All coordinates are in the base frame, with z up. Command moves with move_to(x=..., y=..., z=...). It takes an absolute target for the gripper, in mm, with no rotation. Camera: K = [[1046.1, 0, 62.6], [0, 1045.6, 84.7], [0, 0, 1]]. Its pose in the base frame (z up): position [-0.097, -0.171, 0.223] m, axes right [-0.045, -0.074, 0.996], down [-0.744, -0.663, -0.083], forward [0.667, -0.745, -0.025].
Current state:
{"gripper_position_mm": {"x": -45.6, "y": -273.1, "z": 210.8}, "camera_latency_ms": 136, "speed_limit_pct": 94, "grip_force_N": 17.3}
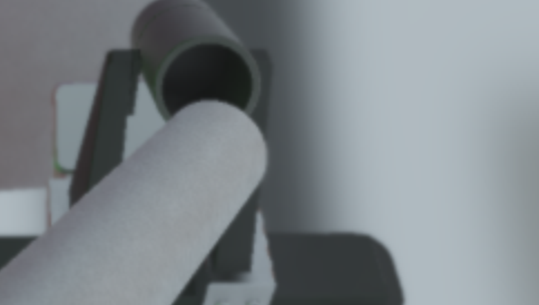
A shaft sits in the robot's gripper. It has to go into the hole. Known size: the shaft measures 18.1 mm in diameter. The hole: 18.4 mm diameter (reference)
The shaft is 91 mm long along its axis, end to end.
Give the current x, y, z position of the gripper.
{"x": -45.6, "y": -273.1, "z": 210.8}
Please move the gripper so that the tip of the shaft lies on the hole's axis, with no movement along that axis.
move_to(x=-44.8, y=-272.3, z=215.1)
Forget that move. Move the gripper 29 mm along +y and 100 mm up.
move_to(x=-45.6, y=-244.1, z=310.8)
